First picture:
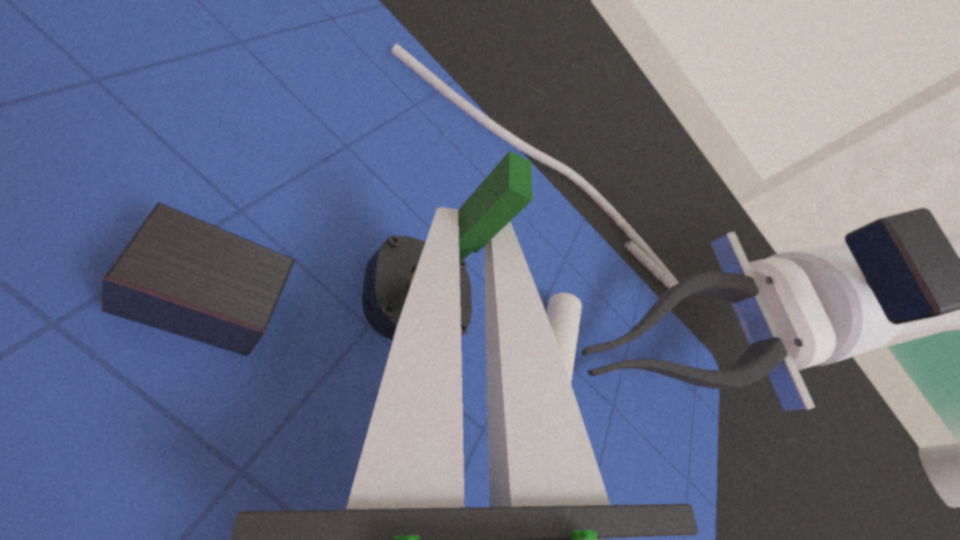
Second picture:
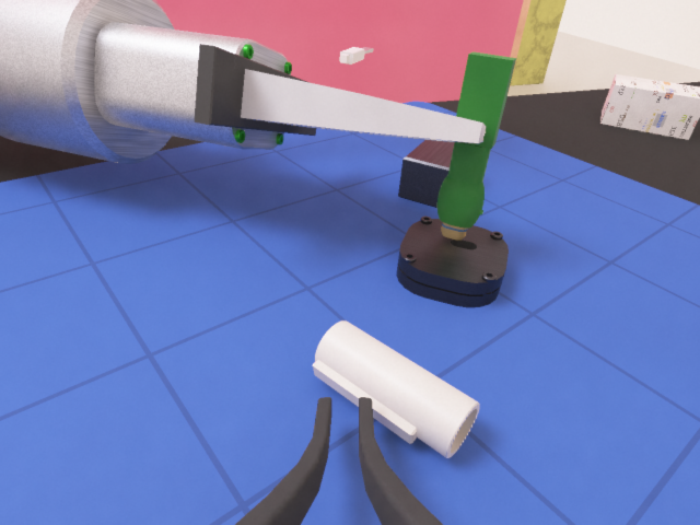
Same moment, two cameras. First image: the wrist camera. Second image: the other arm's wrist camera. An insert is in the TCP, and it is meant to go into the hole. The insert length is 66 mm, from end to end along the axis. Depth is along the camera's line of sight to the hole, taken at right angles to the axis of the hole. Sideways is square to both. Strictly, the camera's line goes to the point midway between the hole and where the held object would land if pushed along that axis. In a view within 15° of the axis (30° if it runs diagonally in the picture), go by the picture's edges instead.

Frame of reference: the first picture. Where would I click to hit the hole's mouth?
(418, 276)
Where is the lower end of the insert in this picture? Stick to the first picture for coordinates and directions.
(416, 284)
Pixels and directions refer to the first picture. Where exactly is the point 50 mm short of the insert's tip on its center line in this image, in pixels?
(488, 208)
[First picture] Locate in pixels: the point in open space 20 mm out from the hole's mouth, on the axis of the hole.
(446, 251)
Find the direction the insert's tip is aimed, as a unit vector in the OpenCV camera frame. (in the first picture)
[-0.52, 0.46, 0.72]
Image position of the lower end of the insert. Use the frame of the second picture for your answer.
(452, 236)
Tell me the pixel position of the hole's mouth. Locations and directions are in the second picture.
(463, 244)
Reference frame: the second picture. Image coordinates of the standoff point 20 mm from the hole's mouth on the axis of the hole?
(474, 198)
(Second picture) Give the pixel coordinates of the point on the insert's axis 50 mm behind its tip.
(481, 106)
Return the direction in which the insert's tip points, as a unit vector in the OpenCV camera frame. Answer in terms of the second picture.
[-0.09, 0.85, 0.52]
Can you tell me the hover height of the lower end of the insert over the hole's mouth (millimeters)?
1.6 mm
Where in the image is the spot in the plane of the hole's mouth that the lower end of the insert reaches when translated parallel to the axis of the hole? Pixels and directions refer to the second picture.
(451, 239)
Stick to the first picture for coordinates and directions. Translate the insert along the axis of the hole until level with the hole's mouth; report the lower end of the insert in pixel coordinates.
(413, 286)
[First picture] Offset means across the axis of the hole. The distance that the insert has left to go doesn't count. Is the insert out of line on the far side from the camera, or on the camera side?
On the camera side, 4.8 mm.
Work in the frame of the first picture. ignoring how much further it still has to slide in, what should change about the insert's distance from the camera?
make it farther
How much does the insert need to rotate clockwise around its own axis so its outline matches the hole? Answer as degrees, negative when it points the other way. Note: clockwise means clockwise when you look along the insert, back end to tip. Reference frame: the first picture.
-6
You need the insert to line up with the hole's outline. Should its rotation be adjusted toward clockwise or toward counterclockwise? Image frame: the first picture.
It should be adjusted toward counterclockwise.
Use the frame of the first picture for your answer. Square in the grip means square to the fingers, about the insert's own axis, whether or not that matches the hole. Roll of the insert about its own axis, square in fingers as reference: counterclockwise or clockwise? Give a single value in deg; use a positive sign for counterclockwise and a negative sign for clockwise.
-5
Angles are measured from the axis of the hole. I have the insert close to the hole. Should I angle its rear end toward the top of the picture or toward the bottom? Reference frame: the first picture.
Bottom
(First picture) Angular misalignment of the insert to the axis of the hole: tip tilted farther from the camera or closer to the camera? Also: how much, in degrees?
Farther, 3°
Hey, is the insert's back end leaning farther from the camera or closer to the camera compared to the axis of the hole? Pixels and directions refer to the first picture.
Closer
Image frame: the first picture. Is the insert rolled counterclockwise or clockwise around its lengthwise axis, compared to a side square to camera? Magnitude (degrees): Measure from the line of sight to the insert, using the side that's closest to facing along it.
Counterclockwise, 29°
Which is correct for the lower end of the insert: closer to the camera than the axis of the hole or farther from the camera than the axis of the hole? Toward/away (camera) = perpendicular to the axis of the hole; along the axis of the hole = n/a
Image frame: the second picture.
Farther
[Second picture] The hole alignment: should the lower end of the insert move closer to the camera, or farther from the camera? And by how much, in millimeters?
Closer, 1.7 mm
